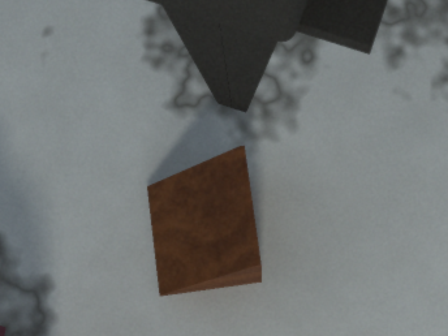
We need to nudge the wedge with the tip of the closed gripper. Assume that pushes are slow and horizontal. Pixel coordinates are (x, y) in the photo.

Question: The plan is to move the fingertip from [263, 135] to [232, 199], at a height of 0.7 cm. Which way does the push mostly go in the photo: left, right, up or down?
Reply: down

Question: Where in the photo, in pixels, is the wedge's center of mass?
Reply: [216, 225]

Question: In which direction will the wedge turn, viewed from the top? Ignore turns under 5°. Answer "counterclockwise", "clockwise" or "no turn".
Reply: no turn
